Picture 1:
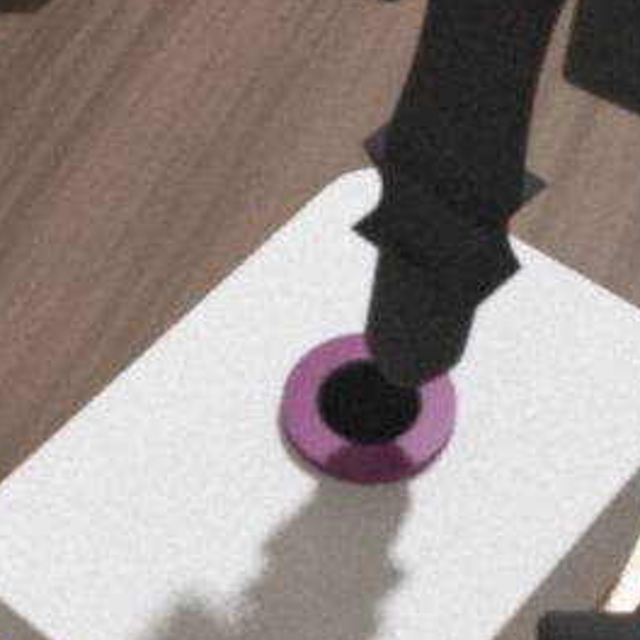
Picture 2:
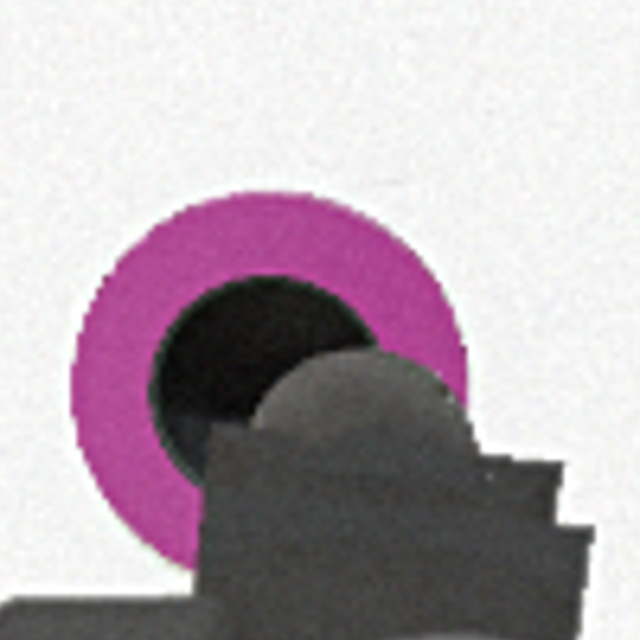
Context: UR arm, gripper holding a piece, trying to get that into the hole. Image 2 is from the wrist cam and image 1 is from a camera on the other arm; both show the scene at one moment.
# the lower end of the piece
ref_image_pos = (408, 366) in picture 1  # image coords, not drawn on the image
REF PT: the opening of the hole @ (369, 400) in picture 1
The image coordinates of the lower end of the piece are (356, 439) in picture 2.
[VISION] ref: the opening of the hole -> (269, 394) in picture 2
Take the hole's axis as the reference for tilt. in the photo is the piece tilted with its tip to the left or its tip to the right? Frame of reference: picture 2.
left
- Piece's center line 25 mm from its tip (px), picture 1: (440, 224)
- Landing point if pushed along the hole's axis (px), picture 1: (402, 420)
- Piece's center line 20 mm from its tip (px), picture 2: (375, 531)
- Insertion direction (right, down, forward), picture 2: [0.00, -0.25, 0.97]
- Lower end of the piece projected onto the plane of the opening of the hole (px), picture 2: (361, 395)
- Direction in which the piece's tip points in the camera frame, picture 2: [-0.07, -0.25, 0.97]
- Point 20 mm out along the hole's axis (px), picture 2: (249, 478)
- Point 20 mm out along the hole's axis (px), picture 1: (376, 297)
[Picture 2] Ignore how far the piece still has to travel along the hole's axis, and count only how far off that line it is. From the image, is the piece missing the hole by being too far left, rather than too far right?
No
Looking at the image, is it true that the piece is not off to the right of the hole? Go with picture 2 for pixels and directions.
No
